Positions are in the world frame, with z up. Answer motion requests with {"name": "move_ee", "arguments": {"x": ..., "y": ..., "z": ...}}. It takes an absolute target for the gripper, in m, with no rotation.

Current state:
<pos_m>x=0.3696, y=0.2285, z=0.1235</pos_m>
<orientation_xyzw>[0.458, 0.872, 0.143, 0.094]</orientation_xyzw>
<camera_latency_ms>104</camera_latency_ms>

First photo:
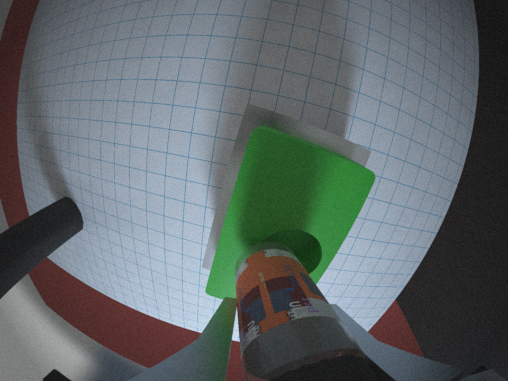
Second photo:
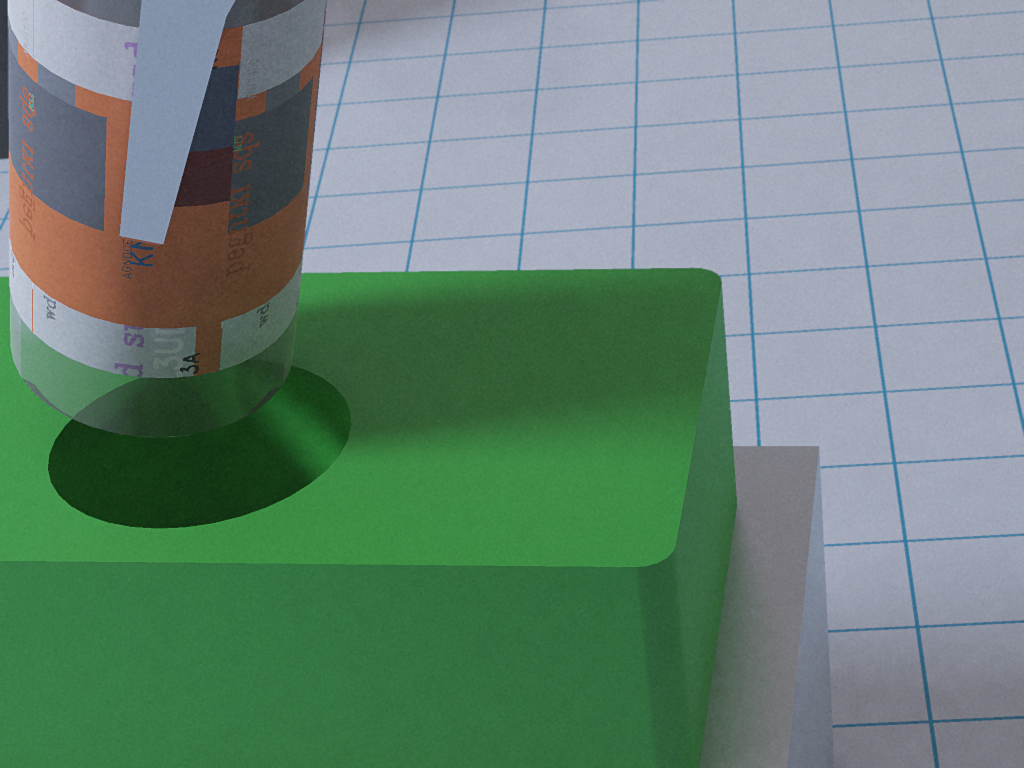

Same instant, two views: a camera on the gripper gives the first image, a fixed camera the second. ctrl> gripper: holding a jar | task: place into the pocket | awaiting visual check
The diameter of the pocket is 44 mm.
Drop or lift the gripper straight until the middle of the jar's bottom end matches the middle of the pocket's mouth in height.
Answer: {"name": "move_ee", "arguments": {"x": 0.3696, "y": 0.2285, "z": 0.1166}}
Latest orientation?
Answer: [0.458, 0.872, 0.143, 0.094]
